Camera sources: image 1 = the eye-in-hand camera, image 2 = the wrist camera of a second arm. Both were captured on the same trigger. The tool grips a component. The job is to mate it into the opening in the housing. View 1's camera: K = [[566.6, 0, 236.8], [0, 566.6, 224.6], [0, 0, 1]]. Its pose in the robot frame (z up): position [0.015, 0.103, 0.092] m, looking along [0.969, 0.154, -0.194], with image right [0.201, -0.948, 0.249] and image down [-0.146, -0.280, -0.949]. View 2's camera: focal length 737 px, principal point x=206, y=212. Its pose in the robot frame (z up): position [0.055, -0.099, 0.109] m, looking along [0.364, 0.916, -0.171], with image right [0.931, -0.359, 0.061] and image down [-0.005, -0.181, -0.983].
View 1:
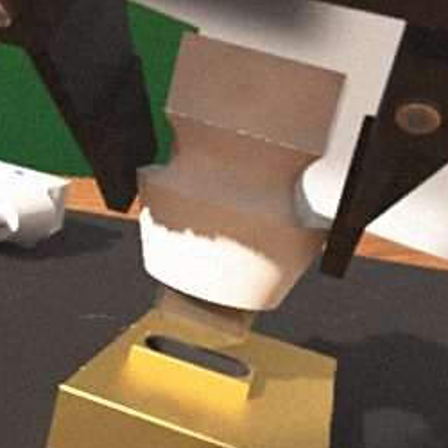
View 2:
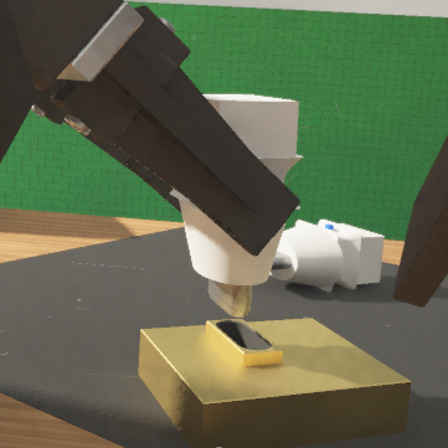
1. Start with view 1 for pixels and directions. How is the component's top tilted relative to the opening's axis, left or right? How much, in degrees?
Right, 1°

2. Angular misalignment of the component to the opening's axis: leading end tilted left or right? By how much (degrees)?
Left, 1°

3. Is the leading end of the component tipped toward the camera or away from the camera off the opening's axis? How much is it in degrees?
Away, 3°

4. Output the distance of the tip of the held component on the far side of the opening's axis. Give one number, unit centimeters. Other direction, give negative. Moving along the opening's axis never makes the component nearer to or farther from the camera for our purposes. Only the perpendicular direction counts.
-0.61
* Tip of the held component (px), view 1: x=199, y=327
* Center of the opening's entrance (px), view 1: x=197, y=355
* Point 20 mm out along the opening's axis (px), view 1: x=214, y=290
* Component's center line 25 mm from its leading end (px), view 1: x=223, y=240
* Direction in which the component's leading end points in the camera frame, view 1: [-0.26, 0.94, 0.24]
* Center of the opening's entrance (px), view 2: x=242, y=334
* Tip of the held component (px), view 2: x=228, y=305
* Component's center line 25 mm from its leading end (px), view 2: x=231, y=236
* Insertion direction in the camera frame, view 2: [-0.06, 0.98, 0.17]
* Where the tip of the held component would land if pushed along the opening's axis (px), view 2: x=226, y=335
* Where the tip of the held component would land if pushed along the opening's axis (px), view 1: x=190, y=363

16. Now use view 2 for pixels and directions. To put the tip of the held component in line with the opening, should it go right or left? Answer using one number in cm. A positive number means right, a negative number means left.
0.58
